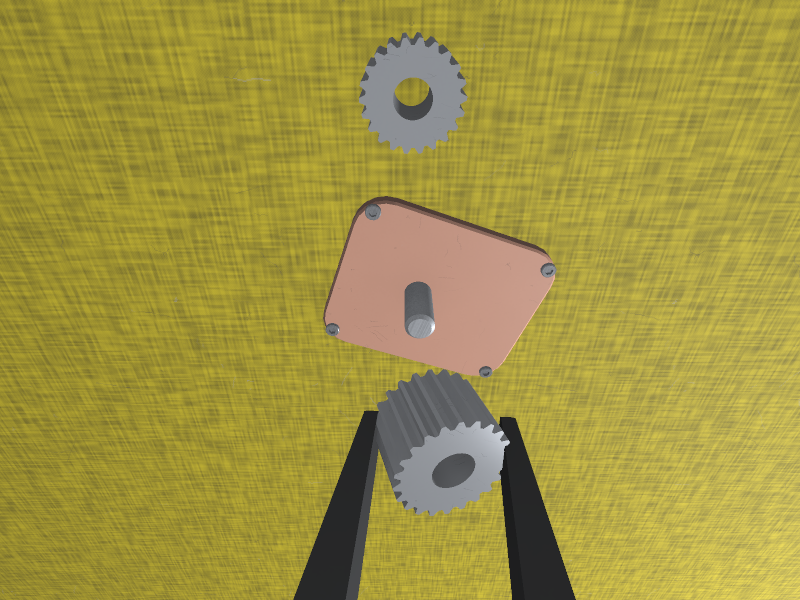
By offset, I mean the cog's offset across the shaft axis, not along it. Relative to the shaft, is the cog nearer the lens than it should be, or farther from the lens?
Nearer

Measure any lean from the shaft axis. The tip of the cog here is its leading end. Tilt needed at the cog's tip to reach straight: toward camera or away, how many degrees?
Toward, 4°

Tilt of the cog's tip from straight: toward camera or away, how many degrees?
Away, 4°

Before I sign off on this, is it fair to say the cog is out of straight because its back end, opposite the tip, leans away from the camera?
No

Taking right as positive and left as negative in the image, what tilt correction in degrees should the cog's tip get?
17°

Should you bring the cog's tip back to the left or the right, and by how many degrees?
The right, 17°
